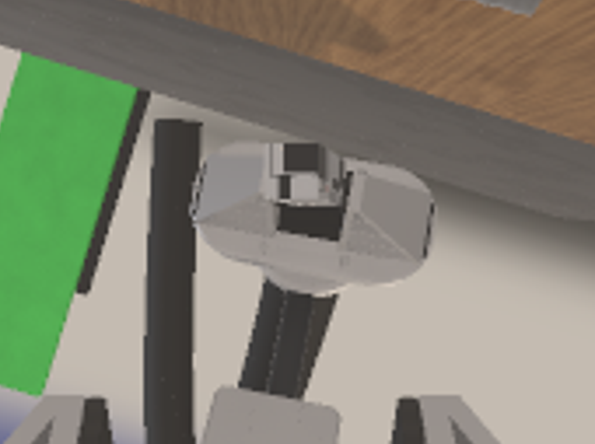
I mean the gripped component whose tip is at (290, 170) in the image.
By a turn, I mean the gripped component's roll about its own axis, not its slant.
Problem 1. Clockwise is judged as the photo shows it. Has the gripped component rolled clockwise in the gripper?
no
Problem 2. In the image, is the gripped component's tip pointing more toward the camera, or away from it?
toward
